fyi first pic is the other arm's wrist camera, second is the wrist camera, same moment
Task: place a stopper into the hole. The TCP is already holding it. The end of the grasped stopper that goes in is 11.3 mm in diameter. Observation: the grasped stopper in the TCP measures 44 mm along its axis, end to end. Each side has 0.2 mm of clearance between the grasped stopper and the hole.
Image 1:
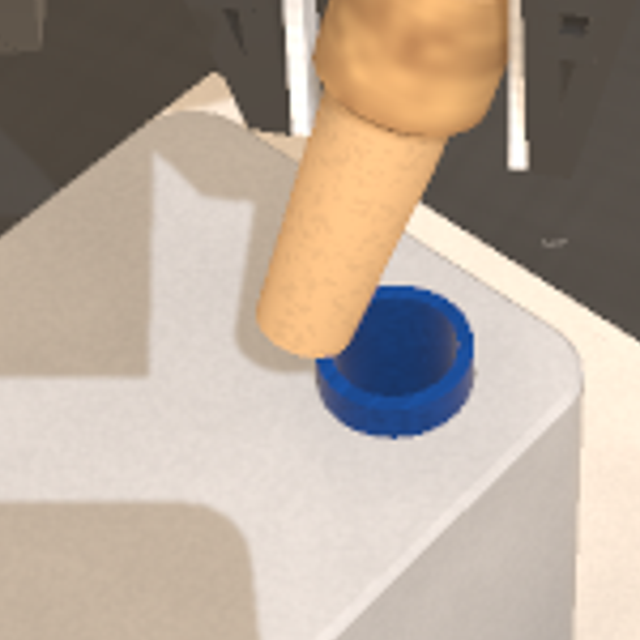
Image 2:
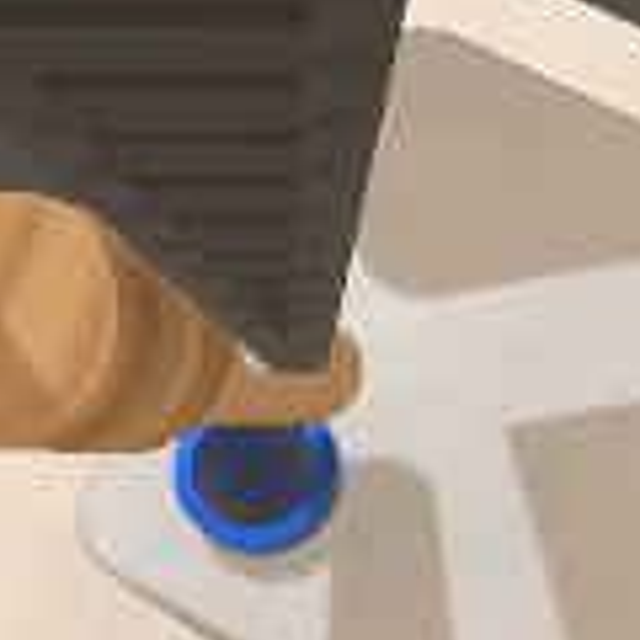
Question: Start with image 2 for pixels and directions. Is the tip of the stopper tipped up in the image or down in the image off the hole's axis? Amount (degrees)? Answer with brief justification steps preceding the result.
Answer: Tip at x=315, y=370
30 mm back along its center line: x=121, y=338
If it were straight, that would be at x=243, y=233
The difference has a component of 95.3 px down in the image
At about 13.65 px/mm, that's 95.3 / 13.65 = 7.0 mm
Its top leans asin(7.0 / 30) = 13° that way, so its tip points up in the image
Answer: 13° up

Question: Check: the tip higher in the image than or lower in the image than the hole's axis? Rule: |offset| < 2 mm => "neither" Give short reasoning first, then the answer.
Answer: Tip at x=315, y=370, hole at x=254, y=465
Gap along the axis ≈ 9.1 mm
Pushed straight in, it lands at x=332, y=401
Its miss has a component of 64.2 px up in the image
Scale that way ≈ 10.53 px/mm
Offset = 64.2 / 10.53 = 6.1 mm
Answer: Higher

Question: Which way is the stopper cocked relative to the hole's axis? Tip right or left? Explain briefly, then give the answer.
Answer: Tip at x=315, y=370
30 mm back along its center line: x=121, y=338
If it were straight, that would be at x=243, y=233
The difference has a component of 120.7 px left
At about 14.6 px/mm, that's 120.7 / 14.6 = 8.3 mm
Its top leans asin(8.3 / 30) = 16° that way, so its tip points right
Answer: Right

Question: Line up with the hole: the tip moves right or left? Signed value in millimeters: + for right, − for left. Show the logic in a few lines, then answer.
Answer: Tip at x=315, y=370, hole at x=254, y=465
Gap along the axis ≈ 9.1 mm
Pushed straight in, it lands at x=332, y=401
Its miss has a component of 73.1 px right
Scale that way ≈ 10.9 px/mm
Offset = 73.1 / 10.9 = 6.7 mm
Answer: -6.7
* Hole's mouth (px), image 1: x=394, y=346
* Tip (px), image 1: x=303, y=322
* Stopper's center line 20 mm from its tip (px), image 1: x=370, y=153
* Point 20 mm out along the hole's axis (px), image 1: x=390, y=203
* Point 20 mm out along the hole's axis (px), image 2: x=203, y=400
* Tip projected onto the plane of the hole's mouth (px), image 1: x=308, y=385
